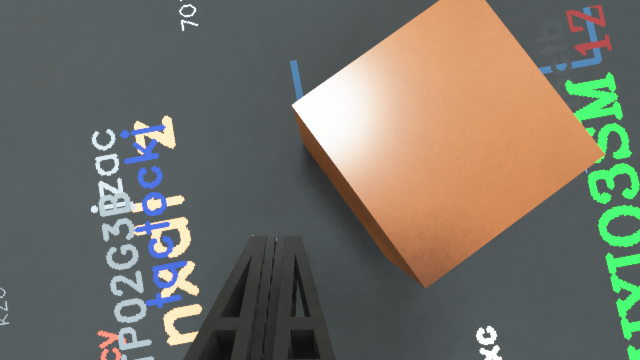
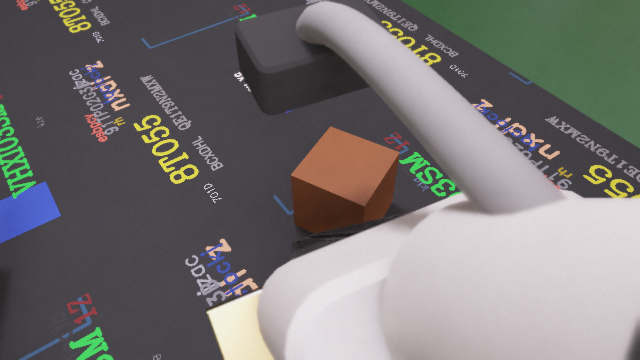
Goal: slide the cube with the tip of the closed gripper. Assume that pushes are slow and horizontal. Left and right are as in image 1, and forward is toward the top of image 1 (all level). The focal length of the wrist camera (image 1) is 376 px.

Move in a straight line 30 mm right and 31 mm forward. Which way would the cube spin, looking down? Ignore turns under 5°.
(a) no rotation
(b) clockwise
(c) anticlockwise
b

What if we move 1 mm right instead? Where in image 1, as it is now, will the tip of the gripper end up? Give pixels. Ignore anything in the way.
[282, 248]
